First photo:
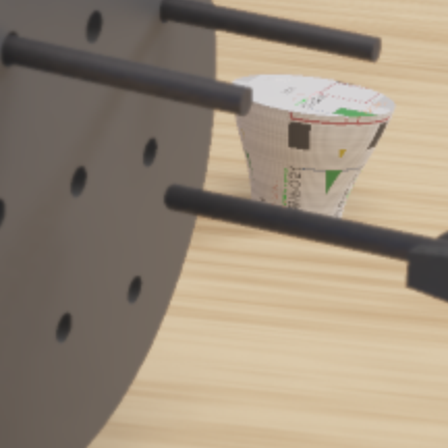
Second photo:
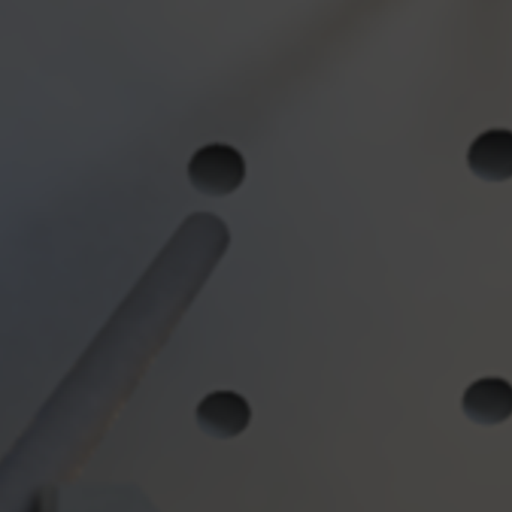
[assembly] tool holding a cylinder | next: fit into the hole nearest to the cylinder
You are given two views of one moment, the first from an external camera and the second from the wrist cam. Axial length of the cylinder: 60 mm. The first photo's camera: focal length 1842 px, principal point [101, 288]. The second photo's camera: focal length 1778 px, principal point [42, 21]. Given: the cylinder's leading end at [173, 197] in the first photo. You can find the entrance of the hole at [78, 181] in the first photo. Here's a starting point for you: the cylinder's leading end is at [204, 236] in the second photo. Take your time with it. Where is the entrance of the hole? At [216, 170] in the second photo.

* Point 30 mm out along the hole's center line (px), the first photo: [244, 223]
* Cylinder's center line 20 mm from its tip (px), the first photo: [269, 217]
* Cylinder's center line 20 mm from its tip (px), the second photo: [142, 323]
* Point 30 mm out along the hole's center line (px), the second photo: [255, 327]
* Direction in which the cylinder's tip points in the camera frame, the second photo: [0.31, -0.20, 0.93]
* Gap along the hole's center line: 18.5 mm
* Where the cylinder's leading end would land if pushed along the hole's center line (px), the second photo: [185, 148]
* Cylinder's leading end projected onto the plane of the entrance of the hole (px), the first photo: [71, 171]

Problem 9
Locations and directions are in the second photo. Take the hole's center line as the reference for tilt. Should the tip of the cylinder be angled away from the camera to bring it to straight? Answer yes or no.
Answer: no

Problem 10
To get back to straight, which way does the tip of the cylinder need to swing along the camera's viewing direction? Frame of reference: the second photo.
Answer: Toward the camera

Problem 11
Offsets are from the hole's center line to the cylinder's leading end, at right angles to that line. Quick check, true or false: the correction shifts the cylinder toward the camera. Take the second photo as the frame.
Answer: False

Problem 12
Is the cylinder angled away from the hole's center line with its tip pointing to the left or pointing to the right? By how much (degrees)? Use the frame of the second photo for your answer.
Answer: Right, 16 deg

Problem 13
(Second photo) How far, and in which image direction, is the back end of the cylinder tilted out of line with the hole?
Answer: 16° to the left

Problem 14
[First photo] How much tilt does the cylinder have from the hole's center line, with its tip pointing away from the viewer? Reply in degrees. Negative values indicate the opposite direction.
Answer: +19

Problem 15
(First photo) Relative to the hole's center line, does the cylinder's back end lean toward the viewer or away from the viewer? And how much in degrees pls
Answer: Toward, 19 deg

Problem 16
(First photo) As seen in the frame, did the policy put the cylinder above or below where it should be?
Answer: Above

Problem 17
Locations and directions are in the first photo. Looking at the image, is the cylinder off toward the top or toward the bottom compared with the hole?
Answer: It's off toward the top of the image.
